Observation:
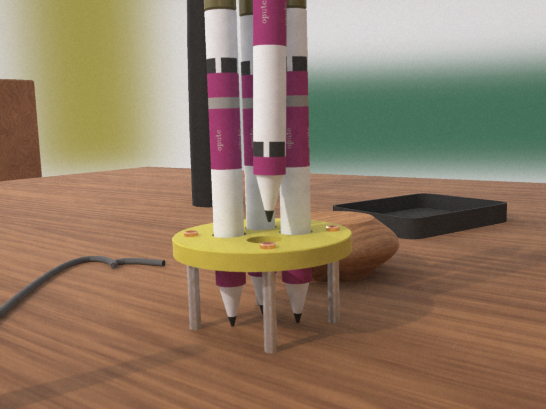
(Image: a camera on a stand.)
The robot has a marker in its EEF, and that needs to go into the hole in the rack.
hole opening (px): (264, 239)
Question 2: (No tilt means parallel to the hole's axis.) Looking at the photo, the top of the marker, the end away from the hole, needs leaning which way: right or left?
left
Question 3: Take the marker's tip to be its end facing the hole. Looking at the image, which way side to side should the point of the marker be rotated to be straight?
Right
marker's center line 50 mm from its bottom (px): (269, 96)
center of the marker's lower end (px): (269, 221)
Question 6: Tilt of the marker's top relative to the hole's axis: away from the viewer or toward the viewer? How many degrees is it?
away, 0.5°
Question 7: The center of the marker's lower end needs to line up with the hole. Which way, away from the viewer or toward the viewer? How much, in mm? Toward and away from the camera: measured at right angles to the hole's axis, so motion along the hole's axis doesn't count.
toward, 0.7 mm
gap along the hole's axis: 7.1 mm
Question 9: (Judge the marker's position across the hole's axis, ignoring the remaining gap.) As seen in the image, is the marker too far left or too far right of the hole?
Too far right
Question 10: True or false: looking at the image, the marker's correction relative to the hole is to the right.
False
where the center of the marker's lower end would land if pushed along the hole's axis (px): (269, 239)
